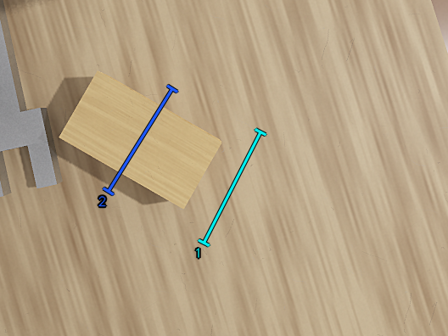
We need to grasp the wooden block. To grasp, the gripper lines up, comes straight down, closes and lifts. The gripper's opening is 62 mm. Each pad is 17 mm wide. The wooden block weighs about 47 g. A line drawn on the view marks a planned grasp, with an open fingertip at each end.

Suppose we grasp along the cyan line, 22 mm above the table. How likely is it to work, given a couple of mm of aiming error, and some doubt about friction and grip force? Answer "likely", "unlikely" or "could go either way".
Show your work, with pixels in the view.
Open fingertips: (203, 242) and (260, 132)
Way in: clear.
Between the pads: nothing. They close 7 mm to the side of it.
Answer: unlikely
